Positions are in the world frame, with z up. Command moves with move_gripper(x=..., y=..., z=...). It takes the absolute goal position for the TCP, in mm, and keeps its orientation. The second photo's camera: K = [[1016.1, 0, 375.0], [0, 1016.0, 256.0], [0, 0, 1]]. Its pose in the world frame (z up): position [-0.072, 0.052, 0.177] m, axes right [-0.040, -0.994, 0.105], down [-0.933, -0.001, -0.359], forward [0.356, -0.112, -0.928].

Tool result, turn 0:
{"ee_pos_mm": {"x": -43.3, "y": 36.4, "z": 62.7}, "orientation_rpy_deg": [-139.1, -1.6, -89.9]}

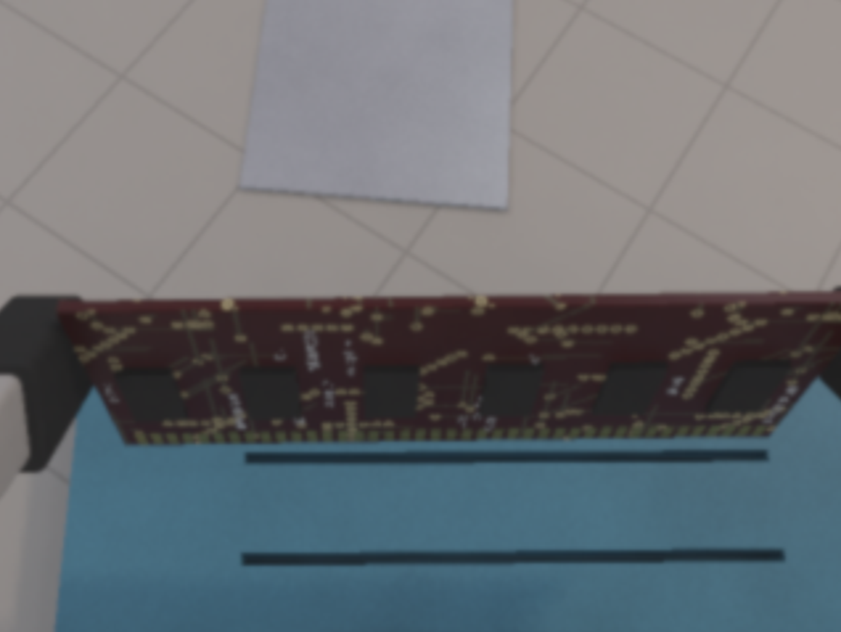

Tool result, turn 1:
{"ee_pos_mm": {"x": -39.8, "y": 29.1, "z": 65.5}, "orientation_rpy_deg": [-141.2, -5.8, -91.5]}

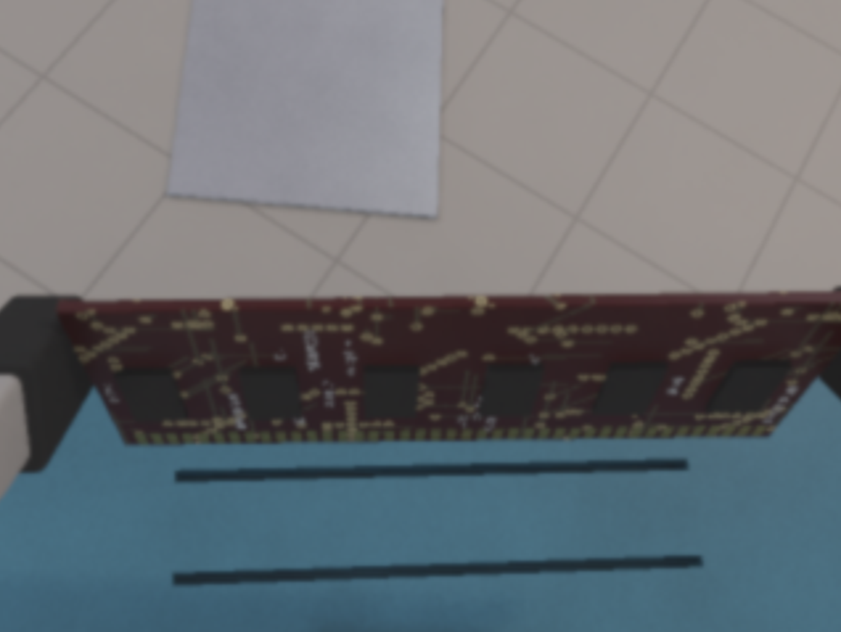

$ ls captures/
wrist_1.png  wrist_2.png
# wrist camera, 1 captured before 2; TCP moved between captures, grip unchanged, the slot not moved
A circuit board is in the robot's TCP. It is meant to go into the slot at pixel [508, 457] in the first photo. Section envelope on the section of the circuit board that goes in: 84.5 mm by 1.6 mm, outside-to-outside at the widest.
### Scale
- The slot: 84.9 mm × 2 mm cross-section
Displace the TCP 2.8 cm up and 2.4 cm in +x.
move_gripper(x=-15.8, y=29.1, z=93.5)
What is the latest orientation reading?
[-141.2, -5.8, -91.5]
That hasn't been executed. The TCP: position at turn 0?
{"x": -43.3, "y": 36.4, "z": 62.7}
